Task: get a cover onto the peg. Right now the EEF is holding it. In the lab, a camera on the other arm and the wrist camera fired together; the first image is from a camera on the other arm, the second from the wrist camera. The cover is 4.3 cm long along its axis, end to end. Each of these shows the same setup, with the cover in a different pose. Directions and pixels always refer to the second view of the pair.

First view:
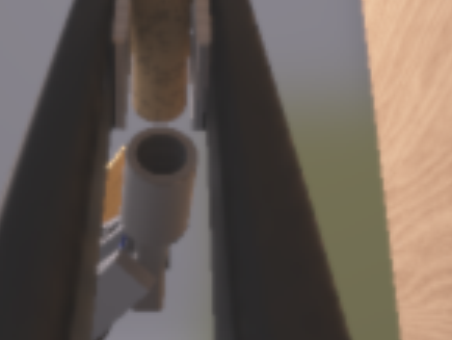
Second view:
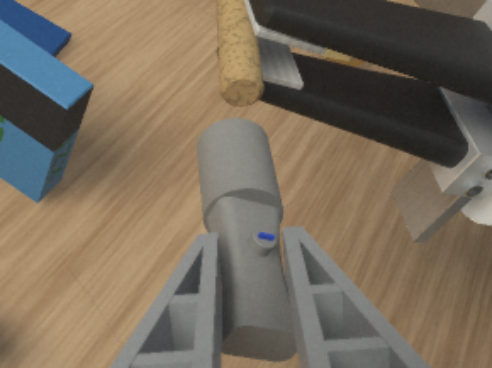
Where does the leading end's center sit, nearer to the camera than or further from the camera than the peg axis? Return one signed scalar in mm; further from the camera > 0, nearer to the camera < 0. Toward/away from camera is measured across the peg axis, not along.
-0.6
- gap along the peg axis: 16.6 mm

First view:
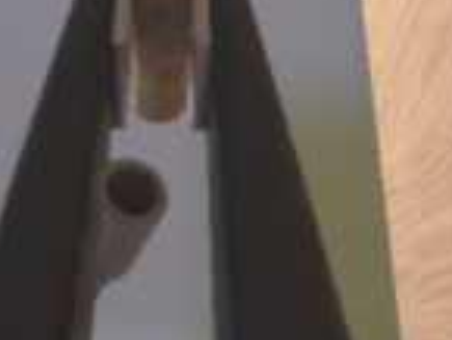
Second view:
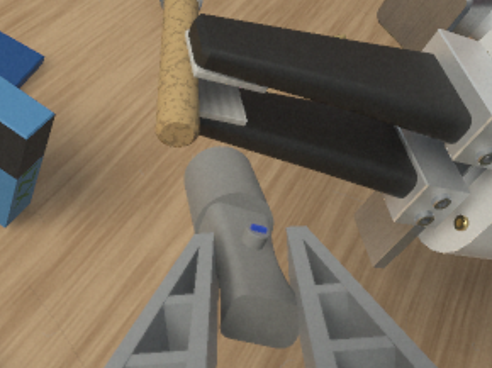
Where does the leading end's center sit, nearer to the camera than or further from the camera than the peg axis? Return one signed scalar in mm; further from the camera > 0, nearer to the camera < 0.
-1.2
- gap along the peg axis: 13.9 mm
